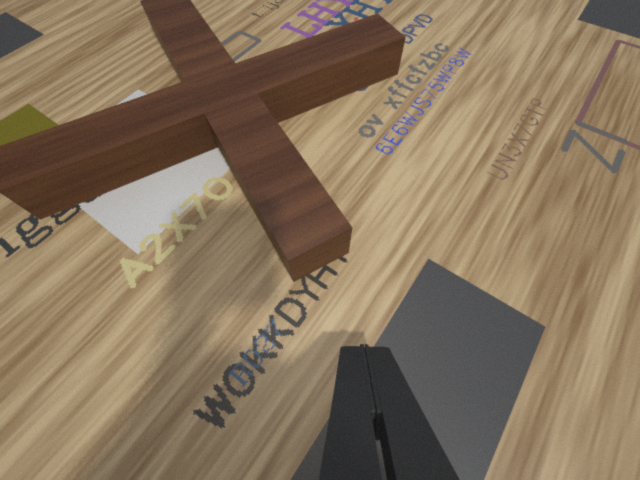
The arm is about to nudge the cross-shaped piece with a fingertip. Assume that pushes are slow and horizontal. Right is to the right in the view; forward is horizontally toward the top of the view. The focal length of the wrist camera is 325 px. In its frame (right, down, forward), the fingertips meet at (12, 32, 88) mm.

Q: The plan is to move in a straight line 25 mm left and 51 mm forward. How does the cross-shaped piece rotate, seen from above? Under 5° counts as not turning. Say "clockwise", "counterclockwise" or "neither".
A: neither

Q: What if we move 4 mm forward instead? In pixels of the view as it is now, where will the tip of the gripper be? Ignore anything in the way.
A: (362, 339)

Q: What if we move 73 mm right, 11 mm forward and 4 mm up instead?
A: (630, 310)
